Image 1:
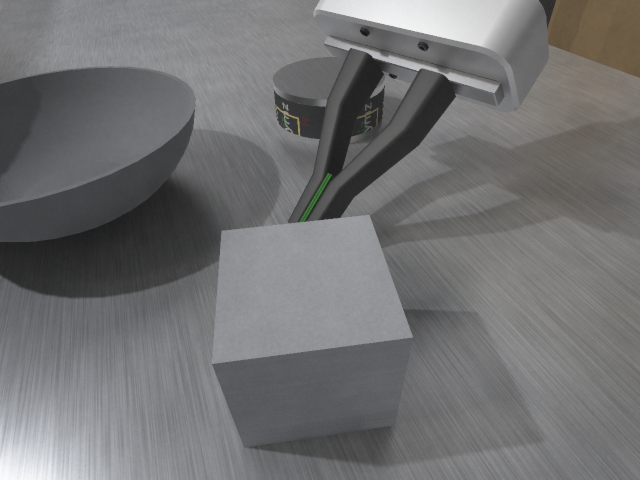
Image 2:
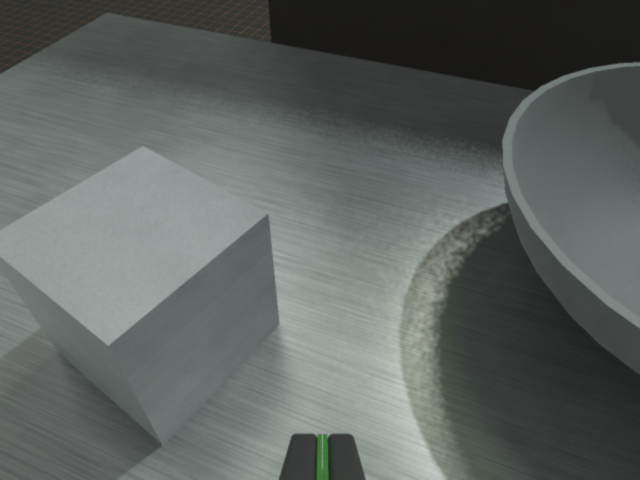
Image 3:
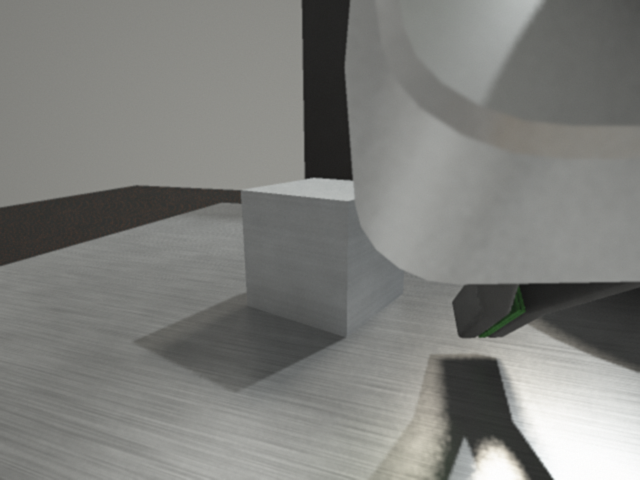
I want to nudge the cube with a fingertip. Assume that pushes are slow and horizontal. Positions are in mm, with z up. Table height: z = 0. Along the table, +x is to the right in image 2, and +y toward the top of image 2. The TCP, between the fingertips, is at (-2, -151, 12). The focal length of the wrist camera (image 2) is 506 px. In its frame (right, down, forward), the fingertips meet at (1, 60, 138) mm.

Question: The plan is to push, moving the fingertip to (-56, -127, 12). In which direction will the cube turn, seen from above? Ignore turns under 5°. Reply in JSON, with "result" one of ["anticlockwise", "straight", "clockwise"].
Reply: {"result": "clockwise"}
